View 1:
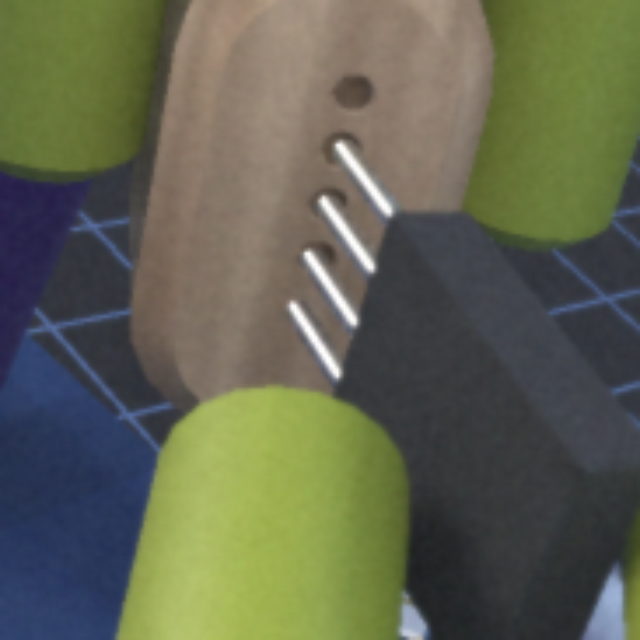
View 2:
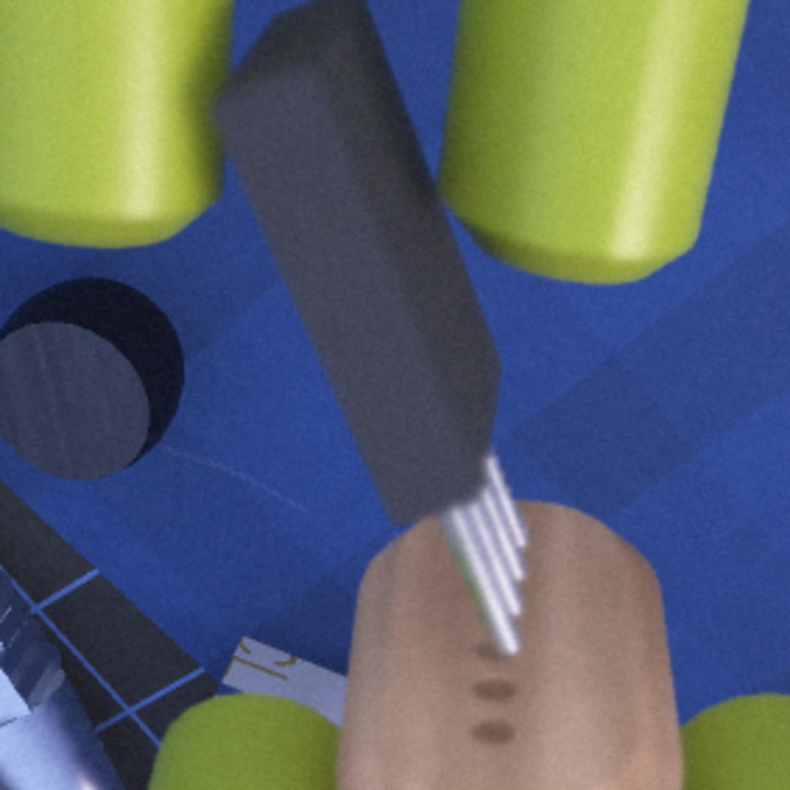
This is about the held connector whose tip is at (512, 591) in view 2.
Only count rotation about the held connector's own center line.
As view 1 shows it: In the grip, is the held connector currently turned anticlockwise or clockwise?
Clockwise
